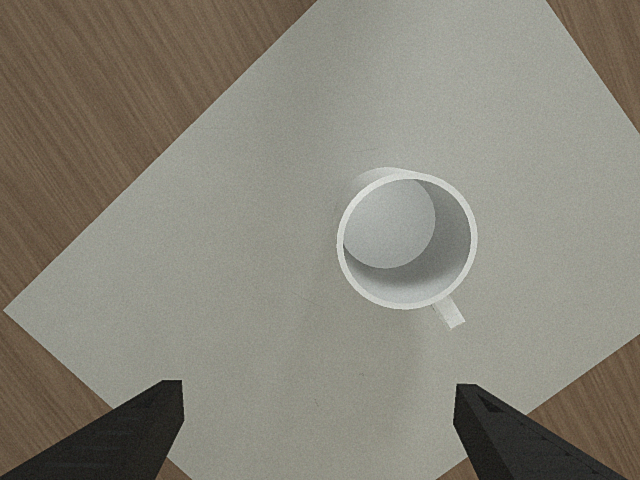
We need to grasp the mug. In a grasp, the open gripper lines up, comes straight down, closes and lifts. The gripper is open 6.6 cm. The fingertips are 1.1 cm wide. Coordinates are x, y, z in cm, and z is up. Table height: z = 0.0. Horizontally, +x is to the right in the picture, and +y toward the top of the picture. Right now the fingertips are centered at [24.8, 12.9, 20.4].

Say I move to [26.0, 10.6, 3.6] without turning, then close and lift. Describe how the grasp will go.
A finger hits the mug on the way in.
